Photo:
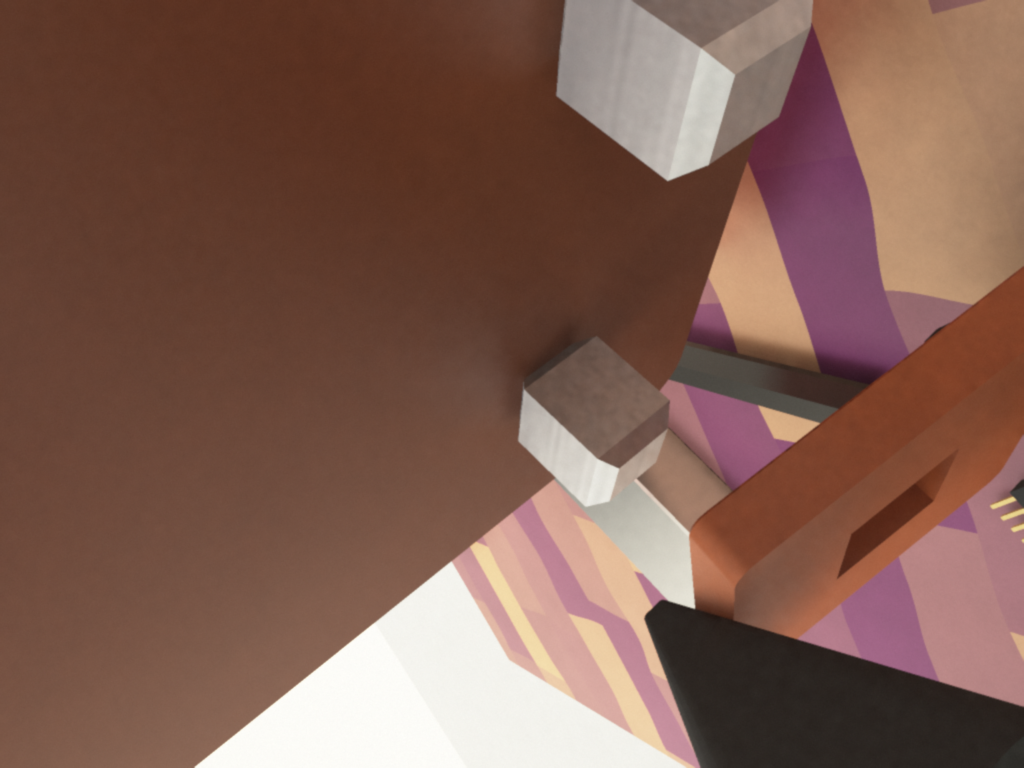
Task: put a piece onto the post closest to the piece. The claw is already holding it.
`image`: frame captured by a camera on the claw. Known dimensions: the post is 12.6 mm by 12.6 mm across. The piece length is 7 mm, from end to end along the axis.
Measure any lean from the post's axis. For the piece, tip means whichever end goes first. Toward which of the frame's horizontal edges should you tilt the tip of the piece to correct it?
Toward the bottom edge
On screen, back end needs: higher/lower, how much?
Higher, 4°
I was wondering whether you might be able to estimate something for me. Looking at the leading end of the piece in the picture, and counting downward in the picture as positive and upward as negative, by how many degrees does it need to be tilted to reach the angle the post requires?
+4°
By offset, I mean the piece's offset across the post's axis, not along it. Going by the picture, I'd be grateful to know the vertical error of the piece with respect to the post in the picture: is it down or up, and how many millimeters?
Up, 16.5 mm
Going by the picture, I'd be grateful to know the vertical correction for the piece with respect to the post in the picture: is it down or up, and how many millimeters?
Down, 16.5 mm
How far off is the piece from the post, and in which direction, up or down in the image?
16.5 mm up
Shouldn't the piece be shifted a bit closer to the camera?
Yes
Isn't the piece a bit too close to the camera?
No
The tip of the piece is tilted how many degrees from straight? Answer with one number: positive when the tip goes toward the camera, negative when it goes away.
-8°
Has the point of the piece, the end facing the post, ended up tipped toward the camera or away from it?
Away from it
